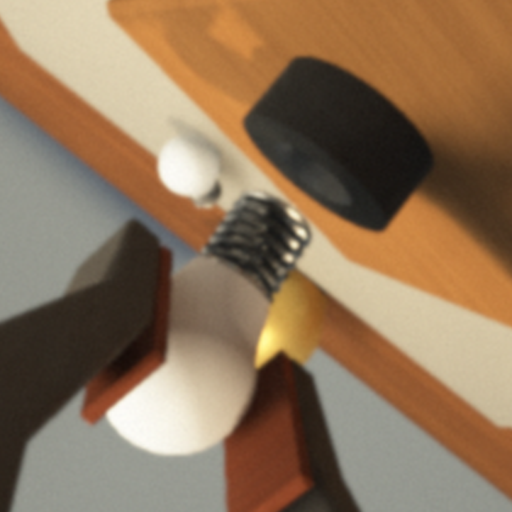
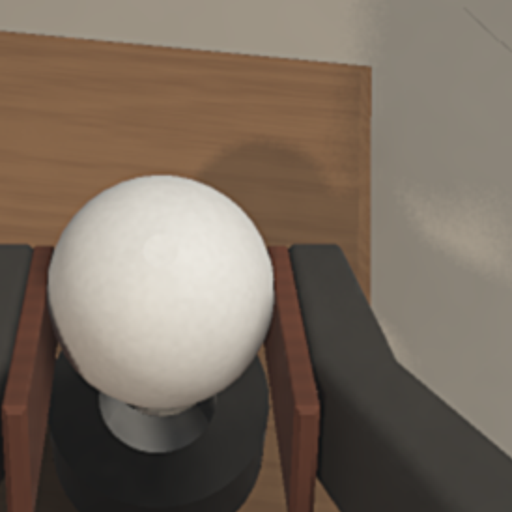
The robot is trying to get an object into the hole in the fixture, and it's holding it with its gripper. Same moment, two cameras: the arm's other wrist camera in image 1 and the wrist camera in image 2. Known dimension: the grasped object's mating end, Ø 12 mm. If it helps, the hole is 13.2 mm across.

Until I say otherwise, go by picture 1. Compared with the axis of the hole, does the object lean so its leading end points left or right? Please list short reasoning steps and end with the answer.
Leading end at (276, 215)
30 mm back along its center line: (153, 403)
If it were straight, that would be at (134, 391)
The difference has a component of 21.3 px right
At about 8.01 px/mm, that's 21.3 / 8.01 = 2.7 mm
Its tail end leans asin(2.7 / 30) = 5° that way, so its leading end points left
So: left
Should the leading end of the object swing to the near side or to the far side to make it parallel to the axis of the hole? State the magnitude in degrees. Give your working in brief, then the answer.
If it were straight, the object would be seen about 79° from end-on
It's seen about 67° from end-on
Its tail end leans 79 - 67 = 12° to the near side, so its leading end points to the far side
So: near side, 12°
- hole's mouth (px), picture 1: (312, 174)
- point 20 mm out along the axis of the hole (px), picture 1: (222, 286)
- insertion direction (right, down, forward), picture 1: [0.64, -0.74, 0.20]
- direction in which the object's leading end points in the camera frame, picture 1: [0.54, -0.73, 0.42]
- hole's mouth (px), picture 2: (158, 395)
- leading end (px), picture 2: (160, 362)
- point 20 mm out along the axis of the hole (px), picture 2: (157, 301)
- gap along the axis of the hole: 7.8 mm
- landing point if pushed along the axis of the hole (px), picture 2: (160, 396)
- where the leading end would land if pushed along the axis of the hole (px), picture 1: (311, 172)
